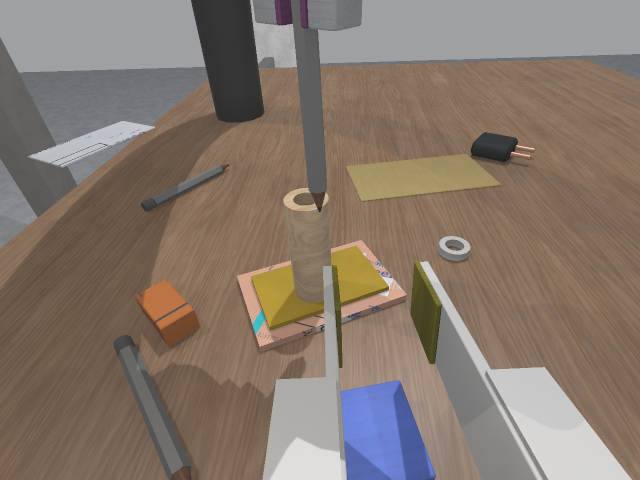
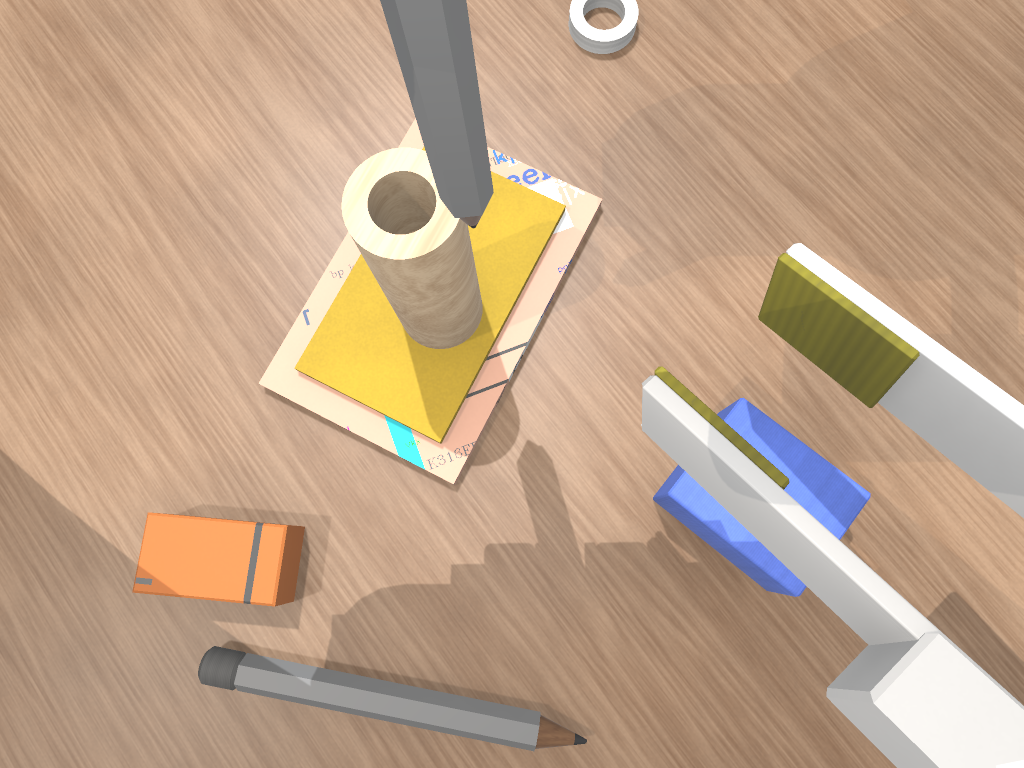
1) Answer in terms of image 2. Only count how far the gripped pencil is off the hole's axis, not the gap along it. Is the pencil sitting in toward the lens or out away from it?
in
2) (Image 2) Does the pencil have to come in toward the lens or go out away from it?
out
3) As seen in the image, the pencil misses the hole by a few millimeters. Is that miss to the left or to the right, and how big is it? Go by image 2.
To the right, 11 mm
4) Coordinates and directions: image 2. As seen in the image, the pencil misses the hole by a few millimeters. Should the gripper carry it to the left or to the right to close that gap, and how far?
To the left, 11 mm
